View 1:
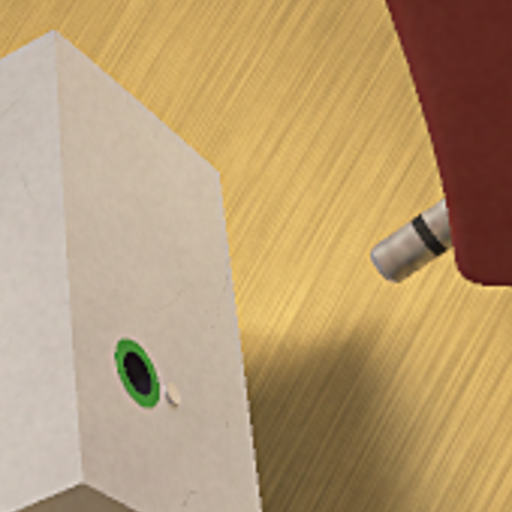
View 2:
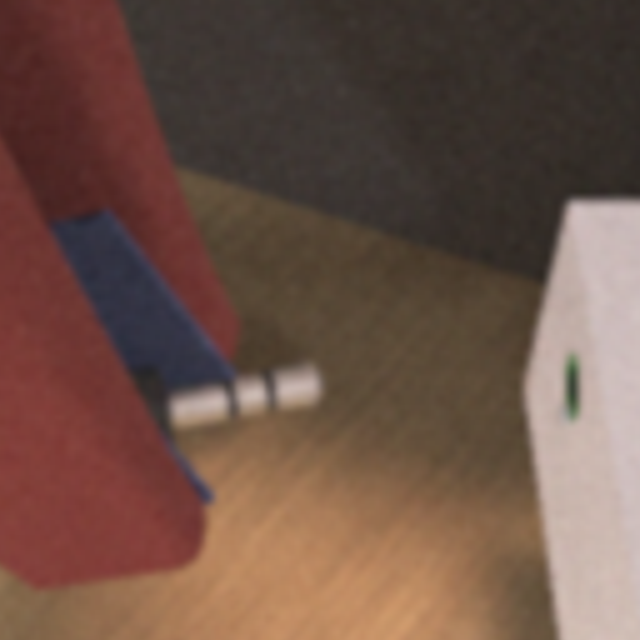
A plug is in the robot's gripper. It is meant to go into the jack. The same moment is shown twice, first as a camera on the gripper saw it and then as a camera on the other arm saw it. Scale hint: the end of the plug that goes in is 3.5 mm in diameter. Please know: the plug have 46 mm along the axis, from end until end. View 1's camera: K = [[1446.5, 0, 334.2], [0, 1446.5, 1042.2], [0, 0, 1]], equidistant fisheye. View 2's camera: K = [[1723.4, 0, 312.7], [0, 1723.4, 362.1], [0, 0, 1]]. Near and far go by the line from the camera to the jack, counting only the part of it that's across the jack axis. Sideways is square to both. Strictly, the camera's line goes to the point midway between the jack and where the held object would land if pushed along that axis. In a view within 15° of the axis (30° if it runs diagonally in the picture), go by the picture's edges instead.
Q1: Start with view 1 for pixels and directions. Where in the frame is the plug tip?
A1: (380, 269)
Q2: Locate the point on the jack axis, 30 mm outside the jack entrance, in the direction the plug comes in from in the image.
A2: (473, 243)
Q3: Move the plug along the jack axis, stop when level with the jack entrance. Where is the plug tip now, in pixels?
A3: (130, 369)
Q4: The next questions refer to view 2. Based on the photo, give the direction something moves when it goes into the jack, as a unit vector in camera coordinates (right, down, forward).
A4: [1.00, -0.01, 0.06]
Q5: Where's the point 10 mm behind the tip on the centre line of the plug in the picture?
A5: (207, 401)
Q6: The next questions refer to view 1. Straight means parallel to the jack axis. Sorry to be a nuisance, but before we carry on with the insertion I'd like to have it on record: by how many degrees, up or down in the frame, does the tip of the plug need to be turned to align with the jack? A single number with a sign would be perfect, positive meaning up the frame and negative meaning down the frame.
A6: +15°
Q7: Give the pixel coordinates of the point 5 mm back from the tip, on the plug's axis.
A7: (433, 232)
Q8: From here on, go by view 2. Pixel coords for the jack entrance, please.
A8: (573, 387)
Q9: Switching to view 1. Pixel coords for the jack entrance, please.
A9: (137, 373)
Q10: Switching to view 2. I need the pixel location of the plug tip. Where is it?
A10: (317, 382)
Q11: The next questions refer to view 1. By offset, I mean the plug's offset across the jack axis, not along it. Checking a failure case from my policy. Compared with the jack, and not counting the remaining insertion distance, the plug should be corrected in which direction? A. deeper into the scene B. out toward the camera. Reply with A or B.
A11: A
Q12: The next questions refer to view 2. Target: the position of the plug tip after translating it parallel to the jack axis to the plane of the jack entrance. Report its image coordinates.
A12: (574, 379)
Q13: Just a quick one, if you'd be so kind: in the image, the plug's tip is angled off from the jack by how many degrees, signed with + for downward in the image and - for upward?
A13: -9°
